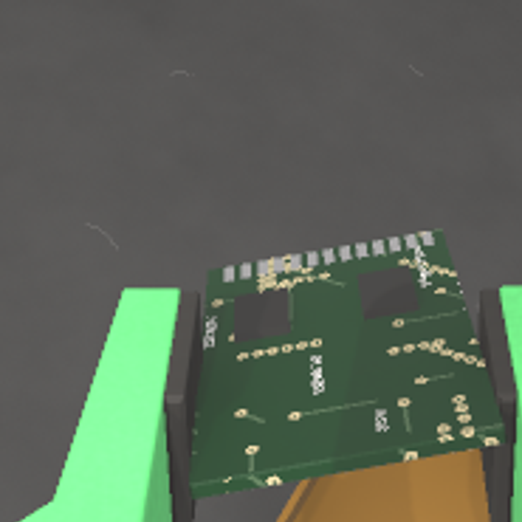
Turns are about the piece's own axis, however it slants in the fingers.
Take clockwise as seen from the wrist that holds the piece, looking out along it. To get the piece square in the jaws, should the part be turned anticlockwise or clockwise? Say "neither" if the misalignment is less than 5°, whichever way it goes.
clockwise

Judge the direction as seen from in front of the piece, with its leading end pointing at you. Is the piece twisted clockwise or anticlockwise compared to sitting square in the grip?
clockwise

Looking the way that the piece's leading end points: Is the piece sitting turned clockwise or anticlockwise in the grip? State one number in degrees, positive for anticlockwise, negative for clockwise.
+9

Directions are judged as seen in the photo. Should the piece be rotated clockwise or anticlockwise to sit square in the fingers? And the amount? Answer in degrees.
clockwise, 9°
